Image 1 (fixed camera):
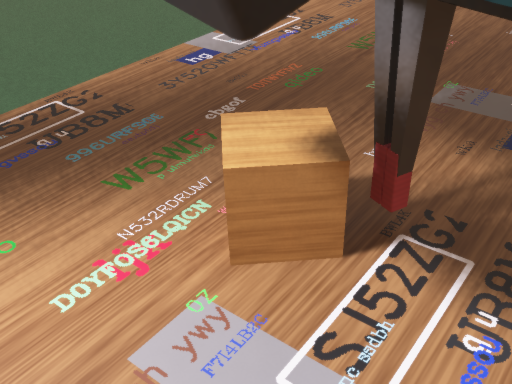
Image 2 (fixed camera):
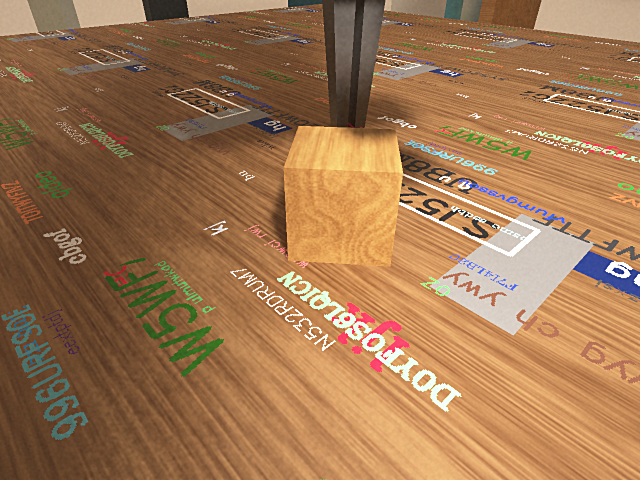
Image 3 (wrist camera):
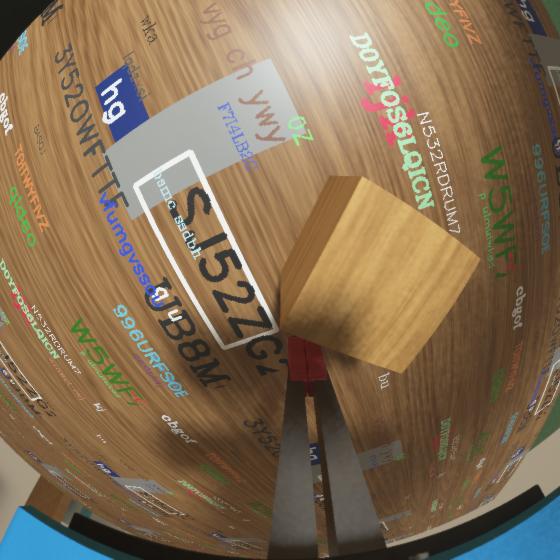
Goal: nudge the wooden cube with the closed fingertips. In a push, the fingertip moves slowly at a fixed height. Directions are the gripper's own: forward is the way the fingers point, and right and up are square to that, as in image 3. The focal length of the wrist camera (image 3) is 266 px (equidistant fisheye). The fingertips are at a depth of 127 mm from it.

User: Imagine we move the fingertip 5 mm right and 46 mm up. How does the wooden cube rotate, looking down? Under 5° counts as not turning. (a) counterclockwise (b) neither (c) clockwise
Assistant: c

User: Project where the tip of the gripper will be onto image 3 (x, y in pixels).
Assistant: [318, 253]

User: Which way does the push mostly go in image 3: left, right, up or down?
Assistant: up
